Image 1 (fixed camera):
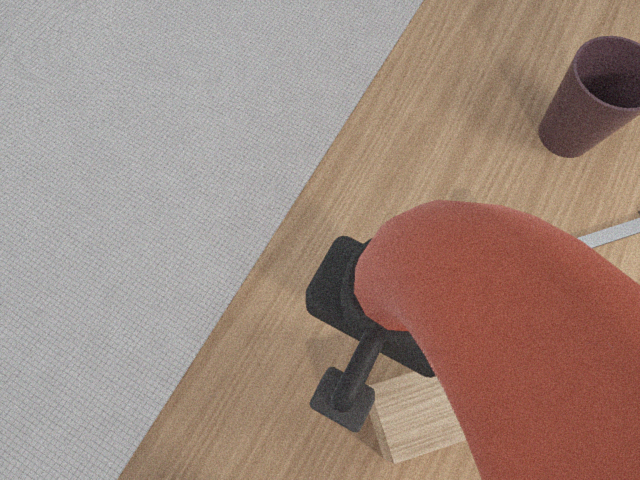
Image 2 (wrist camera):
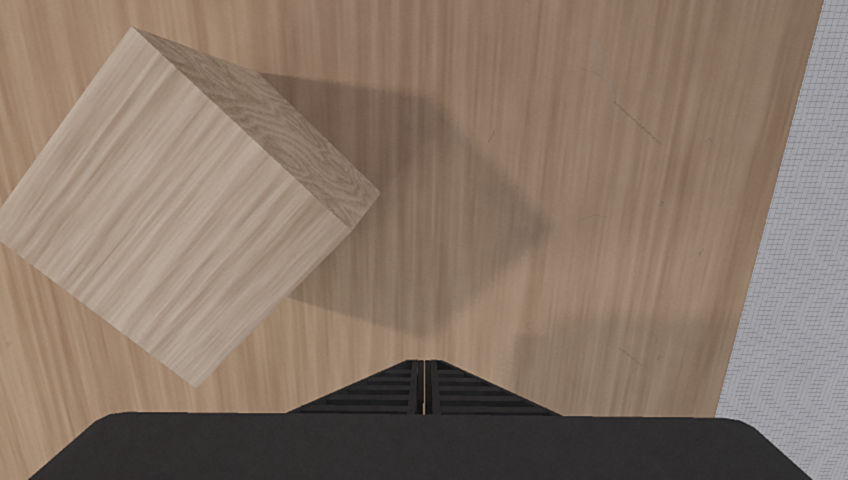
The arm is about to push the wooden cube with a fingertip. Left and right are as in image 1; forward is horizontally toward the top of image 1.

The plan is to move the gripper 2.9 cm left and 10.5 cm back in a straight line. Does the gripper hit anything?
Yes
